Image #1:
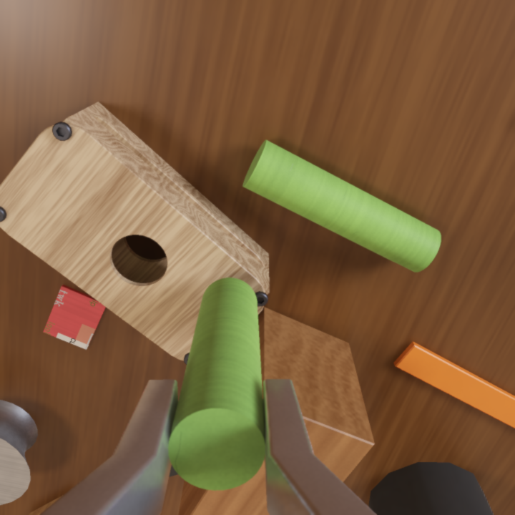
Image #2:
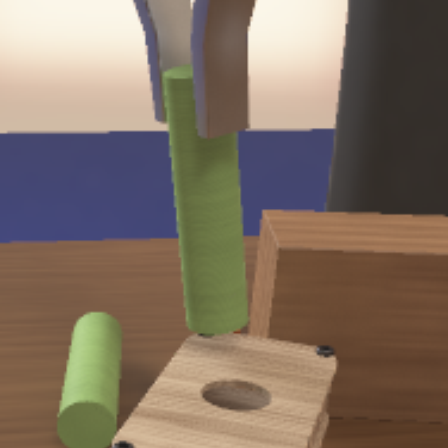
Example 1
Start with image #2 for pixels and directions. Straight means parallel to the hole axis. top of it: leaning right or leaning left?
left
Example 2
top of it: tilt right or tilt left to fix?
right
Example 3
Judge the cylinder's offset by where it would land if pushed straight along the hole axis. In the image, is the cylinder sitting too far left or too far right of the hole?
Left
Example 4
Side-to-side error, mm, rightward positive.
-8.9 mm
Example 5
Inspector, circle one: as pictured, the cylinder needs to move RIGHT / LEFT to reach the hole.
Right
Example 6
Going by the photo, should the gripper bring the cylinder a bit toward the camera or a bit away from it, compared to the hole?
A bit toward the camera, 38.5 mm.
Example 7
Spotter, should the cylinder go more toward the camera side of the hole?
Yes
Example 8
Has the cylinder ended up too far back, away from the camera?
Yes
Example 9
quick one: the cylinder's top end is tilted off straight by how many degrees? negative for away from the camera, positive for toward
+4°
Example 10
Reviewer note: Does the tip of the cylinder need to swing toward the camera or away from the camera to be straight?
The tip needs to swing 4° toward the camera.
